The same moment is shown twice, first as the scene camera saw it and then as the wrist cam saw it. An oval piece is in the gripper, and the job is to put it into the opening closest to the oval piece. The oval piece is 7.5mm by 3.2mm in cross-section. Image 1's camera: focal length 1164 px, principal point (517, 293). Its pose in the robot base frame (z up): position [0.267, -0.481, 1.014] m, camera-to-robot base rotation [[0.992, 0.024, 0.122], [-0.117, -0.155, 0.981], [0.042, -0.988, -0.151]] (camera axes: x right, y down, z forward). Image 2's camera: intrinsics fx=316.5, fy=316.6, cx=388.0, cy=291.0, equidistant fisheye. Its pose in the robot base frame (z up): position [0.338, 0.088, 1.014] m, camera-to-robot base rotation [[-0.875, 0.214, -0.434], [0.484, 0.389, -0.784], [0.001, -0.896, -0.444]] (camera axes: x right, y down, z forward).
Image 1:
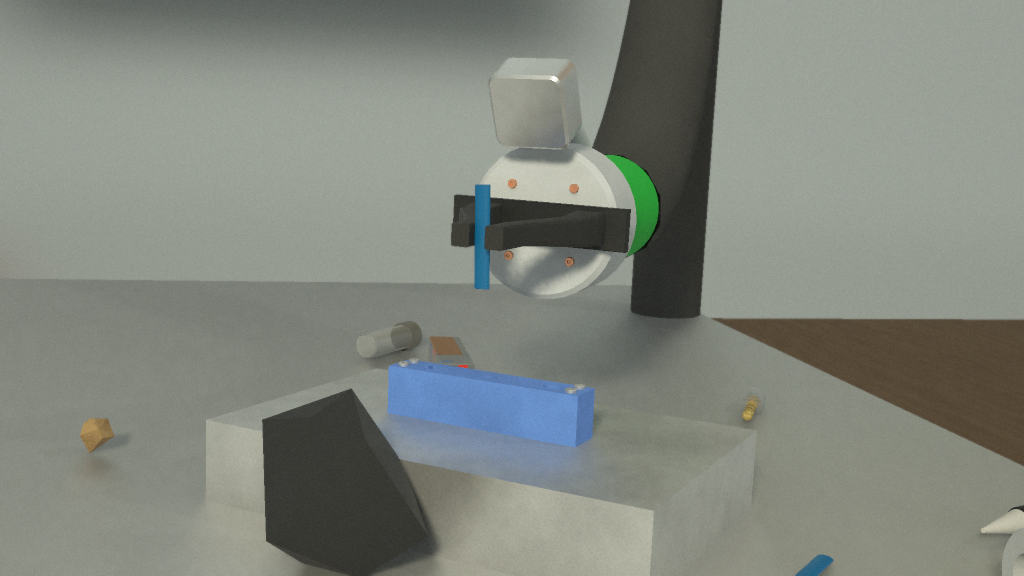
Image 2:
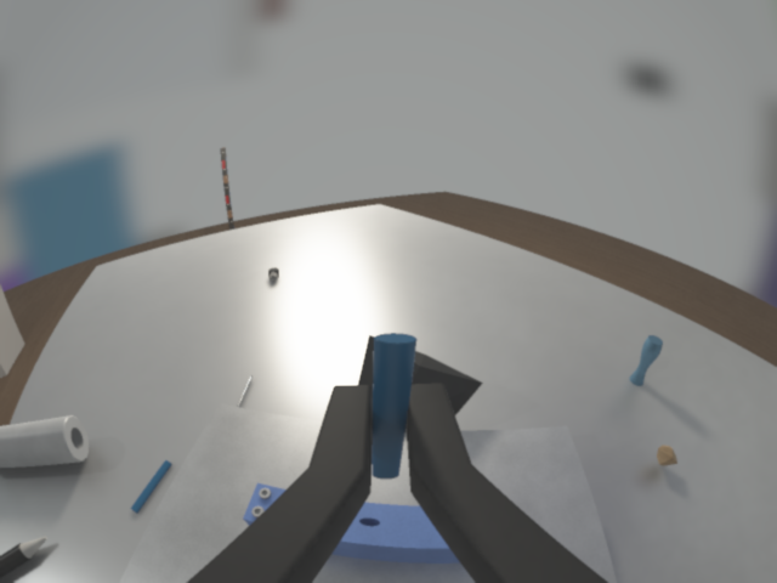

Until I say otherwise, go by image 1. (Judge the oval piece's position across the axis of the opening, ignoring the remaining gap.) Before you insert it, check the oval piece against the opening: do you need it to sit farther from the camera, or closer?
Closer
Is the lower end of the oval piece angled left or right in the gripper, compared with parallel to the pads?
right
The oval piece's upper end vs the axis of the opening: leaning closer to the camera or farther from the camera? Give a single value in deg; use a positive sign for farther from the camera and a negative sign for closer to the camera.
2
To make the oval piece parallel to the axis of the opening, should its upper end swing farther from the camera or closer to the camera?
closer
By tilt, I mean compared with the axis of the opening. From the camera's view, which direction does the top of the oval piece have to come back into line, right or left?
Right
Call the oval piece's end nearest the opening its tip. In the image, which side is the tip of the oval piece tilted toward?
Right
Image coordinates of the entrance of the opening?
(489, 376)
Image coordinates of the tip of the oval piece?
(481, 288)
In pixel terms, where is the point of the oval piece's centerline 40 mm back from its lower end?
(482, 201)
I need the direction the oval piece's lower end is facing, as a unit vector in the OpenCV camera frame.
[-0.01, 0.99, 0.11]
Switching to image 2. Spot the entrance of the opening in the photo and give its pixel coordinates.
(369, 522)
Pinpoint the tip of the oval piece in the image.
(385, 474)
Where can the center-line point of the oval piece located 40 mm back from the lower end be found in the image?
(393, 371)
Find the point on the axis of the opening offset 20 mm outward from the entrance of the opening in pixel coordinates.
(366, 500)
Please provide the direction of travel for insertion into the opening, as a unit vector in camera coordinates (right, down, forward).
[0.00, 0.90, 0.44]
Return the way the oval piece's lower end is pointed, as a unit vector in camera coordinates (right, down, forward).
[-0.04, 0.88, 0.47]
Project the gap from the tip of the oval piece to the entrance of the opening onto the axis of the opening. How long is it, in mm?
40.5 mm
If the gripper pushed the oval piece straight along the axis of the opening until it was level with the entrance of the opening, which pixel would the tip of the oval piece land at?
(386, 525)
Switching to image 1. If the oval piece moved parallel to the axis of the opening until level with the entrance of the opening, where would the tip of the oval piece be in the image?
(478, 374)
